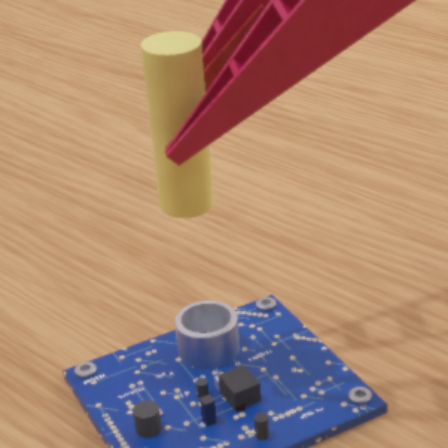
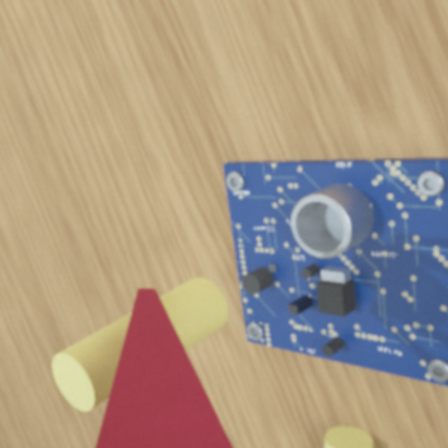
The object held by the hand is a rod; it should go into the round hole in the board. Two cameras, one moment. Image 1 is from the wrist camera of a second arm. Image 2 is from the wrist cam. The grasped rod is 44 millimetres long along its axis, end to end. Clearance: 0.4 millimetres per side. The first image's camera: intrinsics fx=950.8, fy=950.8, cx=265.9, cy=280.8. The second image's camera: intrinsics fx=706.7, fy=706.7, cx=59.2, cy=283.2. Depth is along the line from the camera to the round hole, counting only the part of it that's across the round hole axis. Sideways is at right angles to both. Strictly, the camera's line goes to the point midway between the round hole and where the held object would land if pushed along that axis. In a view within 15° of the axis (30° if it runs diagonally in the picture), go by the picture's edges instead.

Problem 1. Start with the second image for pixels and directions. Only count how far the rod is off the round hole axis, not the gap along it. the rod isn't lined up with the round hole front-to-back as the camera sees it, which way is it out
back, away from the camera

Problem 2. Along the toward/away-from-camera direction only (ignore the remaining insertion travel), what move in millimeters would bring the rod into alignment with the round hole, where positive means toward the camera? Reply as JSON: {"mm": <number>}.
{"mm": 7.9}

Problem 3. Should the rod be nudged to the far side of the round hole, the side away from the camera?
No

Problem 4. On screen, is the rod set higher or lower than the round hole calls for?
lower

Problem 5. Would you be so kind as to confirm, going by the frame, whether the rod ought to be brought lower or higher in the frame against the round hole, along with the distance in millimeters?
Higher, 3.4 mm

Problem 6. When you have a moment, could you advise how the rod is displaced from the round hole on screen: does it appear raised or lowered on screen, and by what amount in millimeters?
Lowered, 3.4 mm

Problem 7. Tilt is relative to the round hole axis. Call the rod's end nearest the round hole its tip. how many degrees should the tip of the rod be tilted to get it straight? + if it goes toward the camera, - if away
-2°
